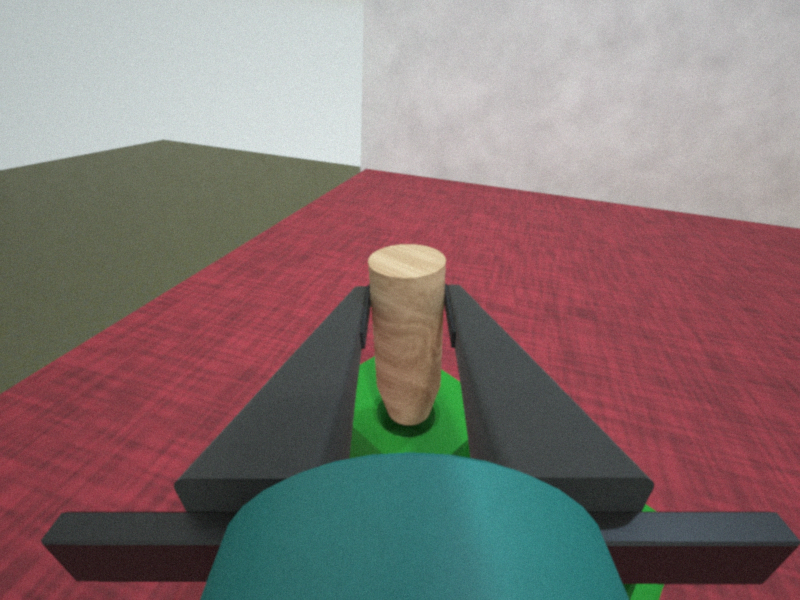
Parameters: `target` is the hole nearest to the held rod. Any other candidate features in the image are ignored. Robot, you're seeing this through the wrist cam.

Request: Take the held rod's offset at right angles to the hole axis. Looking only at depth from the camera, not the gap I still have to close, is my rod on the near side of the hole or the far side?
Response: It's on the near side.
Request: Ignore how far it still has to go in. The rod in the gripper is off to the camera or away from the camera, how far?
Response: To the camera, 6 mm.
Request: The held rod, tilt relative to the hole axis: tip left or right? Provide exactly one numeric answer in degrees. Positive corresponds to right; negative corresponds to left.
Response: 5
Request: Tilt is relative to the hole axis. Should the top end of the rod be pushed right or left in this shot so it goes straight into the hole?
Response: Right.
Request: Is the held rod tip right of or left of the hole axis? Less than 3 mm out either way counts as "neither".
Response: neither
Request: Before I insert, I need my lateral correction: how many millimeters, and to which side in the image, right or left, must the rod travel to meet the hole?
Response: 1 mm, left
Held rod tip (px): (409,408)
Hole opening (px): (406,410)
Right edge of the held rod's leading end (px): (430,409)
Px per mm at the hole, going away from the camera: 1.5
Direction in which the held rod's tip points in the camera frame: [0.03, 0.86, 0.52]
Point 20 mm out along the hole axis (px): (409,380)
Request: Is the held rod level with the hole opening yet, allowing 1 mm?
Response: No
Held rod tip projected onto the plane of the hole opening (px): (407,420)
